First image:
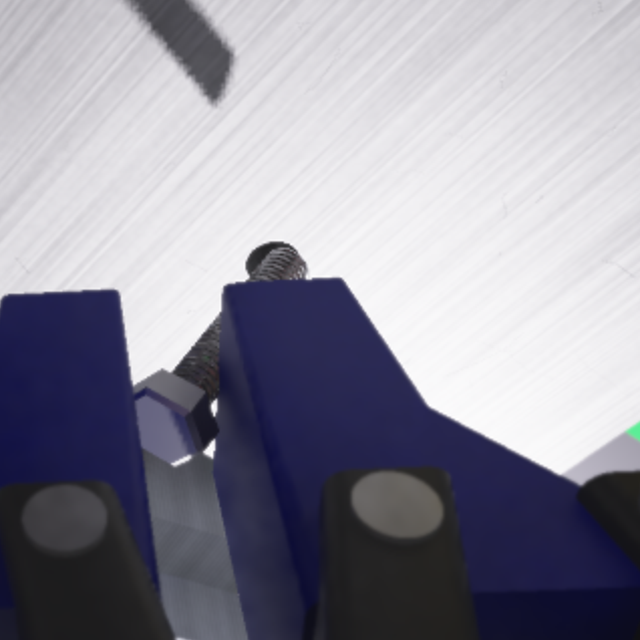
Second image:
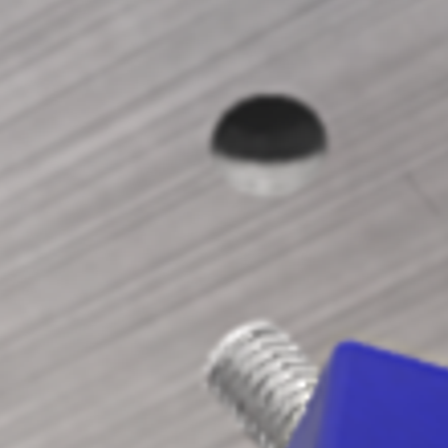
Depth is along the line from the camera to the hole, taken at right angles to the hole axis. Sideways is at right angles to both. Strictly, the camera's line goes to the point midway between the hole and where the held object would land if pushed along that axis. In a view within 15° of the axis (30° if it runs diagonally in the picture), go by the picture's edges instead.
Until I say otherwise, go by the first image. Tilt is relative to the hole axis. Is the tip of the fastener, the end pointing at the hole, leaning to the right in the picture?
Yes
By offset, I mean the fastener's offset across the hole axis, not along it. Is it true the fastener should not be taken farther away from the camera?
No
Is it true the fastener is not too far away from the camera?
Yes
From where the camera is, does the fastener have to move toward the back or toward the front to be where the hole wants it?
back
